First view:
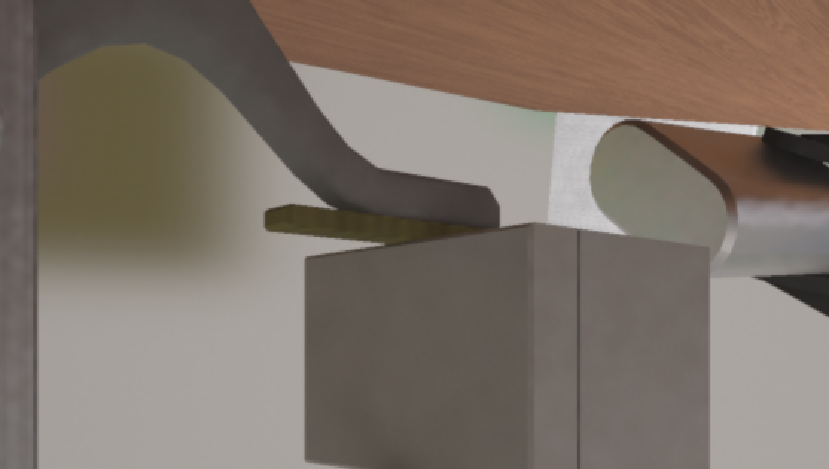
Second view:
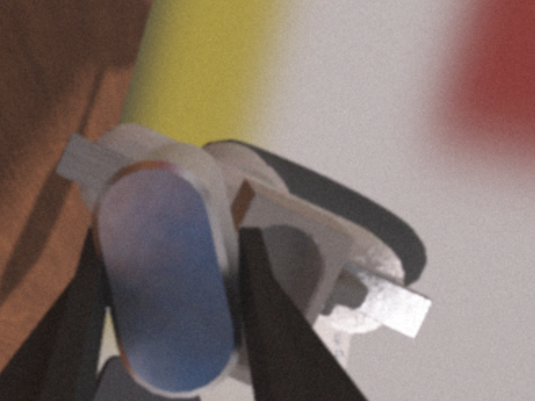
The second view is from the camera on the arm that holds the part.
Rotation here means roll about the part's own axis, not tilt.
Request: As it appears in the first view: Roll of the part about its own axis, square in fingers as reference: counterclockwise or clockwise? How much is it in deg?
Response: Clockwise, 13°
